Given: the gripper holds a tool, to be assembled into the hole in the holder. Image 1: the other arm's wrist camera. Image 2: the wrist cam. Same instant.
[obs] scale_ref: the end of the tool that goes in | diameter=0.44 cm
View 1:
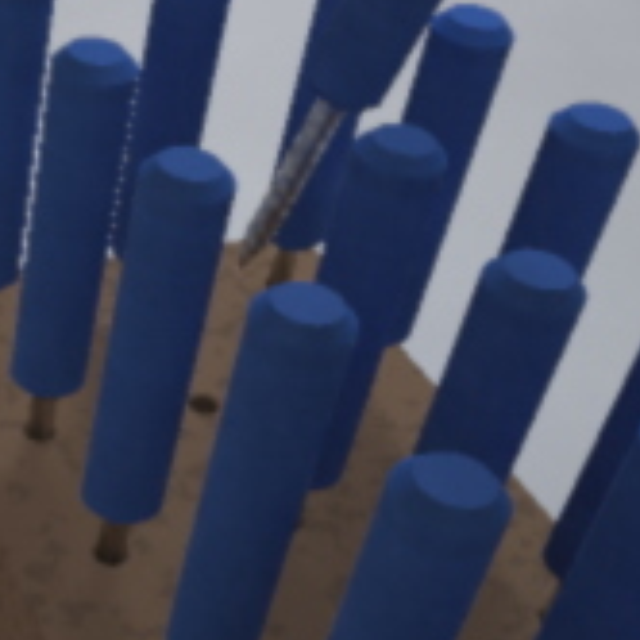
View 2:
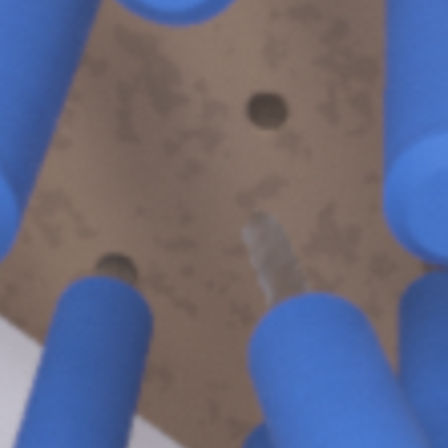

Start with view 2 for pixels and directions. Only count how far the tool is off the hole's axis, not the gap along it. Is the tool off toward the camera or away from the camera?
toward the camera
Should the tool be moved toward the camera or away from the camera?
away from the camera
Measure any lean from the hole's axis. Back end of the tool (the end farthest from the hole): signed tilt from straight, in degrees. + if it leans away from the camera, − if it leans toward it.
-7°
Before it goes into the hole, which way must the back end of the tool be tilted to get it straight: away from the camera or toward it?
The back end must be tilted 7° away from the camera.
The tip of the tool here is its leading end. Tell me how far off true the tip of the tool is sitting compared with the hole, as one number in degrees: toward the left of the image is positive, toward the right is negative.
12°
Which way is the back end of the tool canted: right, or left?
It's canted right.
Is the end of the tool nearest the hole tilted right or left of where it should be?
left
